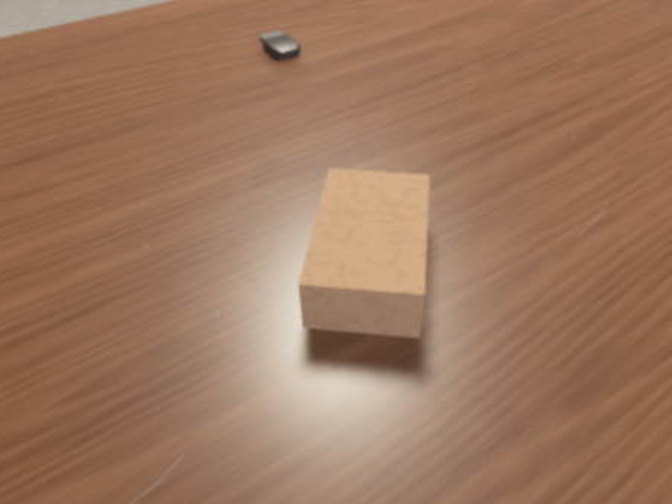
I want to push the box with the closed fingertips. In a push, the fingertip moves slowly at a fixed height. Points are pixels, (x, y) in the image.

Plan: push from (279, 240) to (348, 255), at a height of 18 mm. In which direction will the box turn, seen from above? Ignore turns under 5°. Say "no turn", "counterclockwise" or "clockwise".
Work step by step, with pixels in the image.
In the image, it goes mostly right.
The center of mass is at (370, 245). Projected to the push's height, it's at (370, 238).
The push's line passes below the center of mass.
Pushing right, below the center of mass, turns it counterclockwise.
Answer: counterclockwise
